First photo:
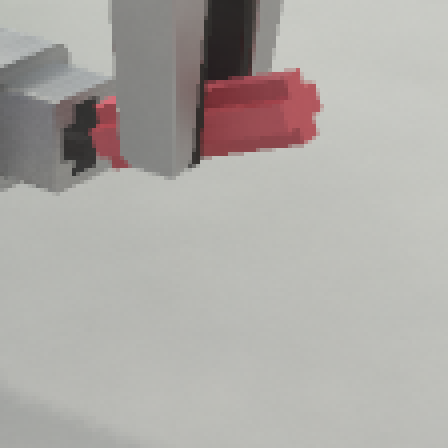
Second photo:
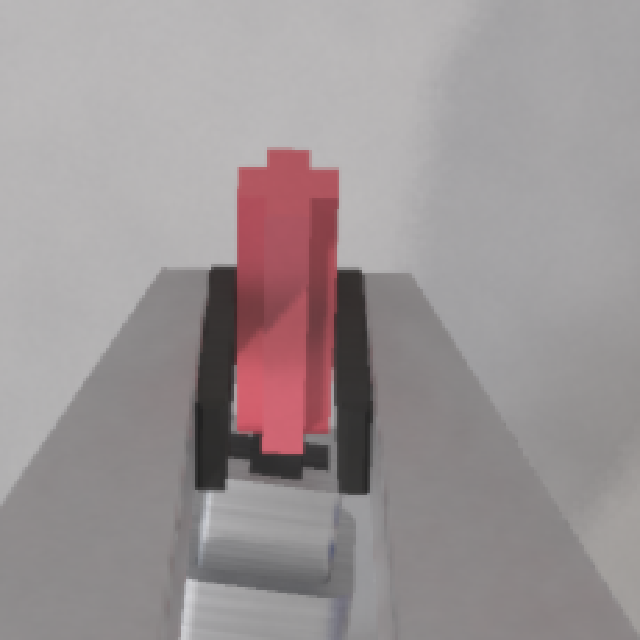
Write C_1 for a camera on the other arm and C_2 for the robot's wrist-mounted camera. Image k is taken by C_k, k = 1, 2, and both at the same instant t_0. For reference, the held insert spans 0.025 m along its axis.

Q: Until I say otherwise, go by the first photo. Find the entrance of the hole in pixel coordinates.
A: (85, 135)

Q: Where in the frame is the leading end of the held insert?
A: (111, 133)

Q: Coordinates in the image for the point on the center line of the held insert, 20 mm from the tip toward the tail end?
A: (264, 111)

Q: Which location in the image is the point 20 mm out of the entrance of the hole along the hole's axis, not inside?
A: (233, 181)

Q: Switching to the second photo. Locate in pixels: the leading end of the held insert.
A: (283, 417)

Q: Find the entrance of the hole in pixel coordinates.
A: (277, 451)

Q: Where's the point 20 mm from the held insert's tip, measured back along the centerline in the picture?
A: (287, 229)

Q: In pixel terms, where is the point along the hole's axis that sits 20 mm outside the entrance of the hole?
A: (310, 222)

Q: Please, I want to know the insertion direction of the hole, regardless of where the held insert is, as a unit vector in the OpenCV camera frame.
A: [-0.12, 0.95, 0.30]

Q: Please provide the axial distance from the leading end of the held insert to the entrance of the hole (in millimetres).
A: 4 mm

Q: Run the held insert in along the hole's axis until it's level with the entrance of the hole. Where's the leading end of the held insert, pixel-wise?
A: (277, 459)

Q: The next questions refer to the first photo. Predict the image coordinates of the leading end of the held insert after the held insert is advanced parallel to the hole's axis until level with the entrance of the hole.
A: (85, 125)

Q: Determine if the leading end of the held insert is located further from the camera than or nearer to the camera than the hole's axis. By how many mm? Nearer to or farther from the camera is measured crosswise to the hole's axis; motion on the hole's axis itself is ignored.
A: nearer, 1 mm

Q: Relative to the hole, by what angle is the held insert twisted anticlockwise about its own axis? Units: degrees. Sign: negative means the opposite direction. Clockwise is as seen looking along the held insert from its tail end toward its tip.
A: 2.6

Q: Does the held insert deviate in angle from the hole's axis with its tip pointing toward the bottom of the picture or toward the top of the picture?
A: down

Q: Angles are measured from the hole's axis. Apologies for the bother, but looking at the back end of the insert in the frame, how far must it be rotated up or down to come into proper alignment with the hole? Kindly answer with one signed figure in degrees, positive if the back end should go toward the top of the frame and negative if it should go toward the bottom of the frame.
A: -20.0°
